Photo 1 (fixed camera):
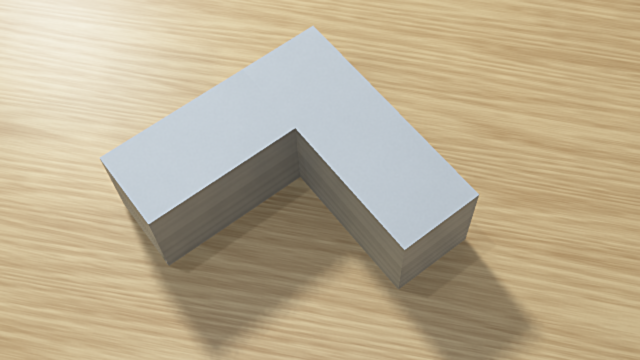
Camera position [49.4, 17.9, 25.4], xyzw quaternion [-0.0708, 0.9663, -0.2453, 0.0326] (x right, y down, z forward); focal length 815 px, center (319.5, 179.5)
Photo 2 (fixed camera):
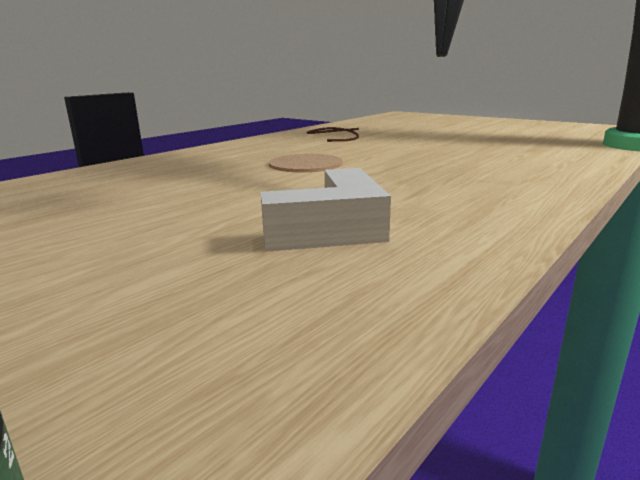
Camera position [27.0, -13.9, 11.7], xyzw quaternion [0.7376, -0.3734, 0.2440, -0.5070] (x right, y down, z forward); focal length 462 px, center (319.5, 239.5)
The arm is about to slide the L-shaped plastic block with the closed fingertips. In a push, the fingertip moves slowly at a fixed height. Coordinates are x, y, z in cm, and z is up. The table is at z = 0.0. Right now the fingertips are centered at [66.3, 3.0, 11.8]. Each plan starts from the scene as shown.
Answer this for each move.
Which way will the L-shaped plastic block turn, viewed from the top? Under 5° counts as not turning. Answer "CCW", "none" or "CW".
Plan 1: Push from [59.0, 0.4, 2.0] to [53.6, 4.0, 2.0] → none
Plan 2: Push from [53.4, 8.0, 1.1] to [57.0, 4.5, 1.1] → CW
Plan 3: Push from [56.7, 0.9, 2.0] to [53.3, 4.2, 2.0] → none
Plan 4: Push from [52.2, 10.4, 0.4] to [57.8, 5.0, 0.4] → CW
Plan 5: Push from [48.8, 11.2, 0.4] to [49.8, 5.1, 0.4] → CCW
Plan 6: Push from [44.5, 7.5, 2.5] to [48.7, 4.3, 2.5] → CCW
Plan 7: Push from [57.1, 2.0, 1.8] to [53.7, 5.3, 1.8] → CCW
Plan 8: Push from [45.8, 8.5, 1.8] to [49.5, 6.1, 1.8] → none
